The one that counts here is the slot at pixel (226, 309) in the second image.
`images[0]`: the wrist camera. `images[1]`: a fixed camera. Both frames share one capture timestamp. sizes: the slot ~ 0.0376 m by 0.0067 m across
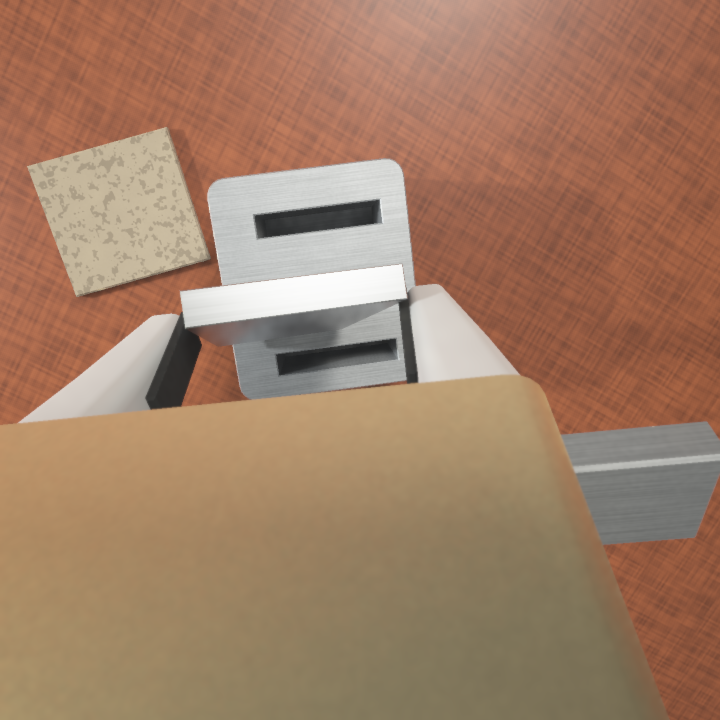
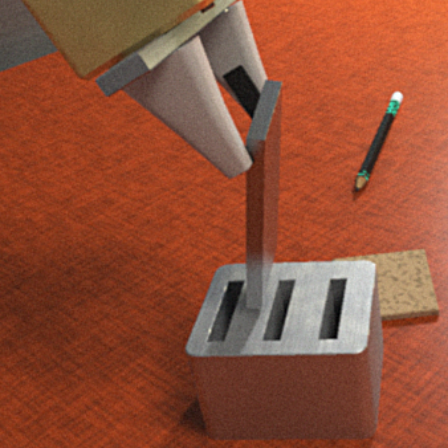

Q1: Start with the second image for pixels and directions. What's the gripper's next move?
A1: Swing the grasped slat's tail end 7.7° left and 11.1° farther from the camera, pivoting on its leading end. Move the grasped slat 16.5 mm left and 11.6 mm closer to the camera. Then slide it straight in.
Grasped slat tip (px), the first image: [279, 327]
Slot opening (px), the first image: [337, 357]
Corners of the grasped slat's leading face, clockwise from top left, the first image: [214, 326], [338, 309], [341, 329], [218, 346]
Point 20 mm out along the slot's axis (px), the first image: [339, 370]
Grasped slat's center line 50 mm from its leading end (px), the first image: [288, 312]
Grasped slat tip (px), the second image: [262, 275]
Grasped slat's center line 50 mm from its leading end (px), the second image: [264, 178]
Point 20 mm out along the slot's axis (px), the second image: [217, 267]
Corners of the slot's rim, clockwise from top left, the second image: [228, 281], [244, 280], [224, 340], [206, 341]
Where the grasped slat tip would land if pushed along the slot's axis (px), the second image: [263, 284]
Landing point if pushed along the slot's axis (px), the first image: [280, 326]
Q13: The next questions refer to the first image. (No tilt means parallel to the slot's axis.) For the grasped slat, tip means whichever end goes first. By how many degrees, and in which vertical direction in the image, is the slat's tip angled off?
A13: 11.7° down
